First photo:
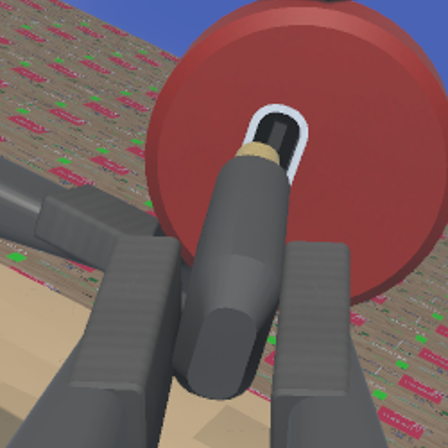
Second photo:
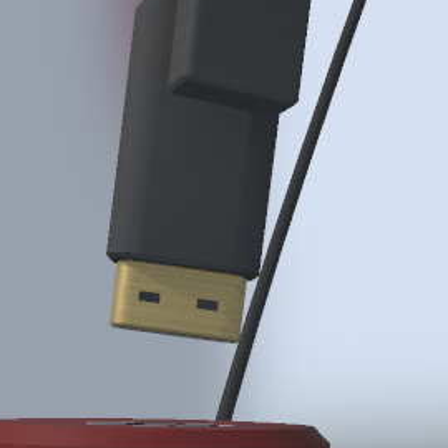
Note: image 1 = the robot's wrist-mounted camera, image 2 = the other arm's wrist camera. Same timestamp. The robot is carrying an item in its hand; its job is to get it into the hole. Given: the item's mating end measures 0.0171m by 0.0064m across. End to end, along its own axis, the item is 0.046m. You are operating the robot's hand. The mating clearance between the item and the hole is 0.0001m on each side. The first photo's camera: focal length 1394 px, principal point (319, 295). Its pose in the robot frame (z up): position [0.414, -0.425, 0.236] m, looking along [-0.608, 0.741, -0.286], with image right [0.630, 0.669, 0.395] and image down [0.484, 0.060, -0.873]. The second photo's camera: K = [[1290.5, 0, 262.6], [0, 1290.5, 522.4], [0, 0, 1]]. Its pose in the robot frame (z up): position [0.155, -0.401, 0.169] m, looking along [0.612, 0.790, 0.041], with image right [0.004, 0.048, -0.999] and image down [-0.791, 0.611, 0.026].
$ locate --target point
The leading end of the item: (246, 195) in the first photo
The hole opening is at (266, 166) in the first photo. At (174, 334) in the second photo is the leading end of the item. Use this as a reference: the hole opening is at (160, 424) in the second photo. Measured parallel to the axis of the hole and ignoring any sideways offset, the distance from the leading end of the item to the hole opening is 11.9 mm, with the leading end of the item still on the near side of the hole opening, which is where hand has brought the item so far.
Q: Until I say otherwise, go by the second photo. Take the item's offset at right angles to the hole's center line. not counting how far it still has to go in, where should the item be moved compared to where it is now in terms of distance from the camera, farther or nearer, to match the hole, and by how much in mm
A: farther, 1.7 mm
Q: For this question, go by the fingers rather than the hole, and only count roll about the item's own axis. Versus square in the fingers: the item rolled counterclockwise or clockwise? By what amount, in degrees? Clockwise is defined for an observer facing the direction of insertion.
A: clockwise, 15.1°
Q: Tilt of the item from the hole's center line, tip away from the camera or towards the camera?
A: towards
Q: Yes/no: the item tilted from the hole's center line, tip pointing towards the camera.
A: yes
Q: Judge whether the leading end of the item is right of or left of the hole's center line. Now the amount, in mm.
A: right, 1.7 mm
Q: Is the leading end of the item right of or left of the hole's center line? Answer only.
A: right
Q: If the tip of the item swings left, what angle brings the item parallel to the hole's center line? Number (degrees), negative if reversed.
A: -6.3
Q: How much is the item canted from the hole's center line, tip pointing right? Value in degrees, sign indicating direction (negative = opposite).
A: -6.3
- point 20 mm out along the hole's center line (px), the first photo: (257, 204)
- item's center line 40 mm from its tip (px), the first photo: (225, 328)
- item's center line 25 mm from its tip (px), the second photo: (198, 142)
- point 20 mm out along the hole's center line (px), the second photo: (162, 272)
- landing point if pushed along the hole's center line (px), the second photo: (173, 425)
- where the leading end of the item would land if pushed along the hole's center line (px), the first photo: (252, 173)
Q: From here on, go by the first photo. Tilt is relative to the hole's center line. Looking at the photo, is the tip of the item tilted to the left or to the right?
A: To the left.
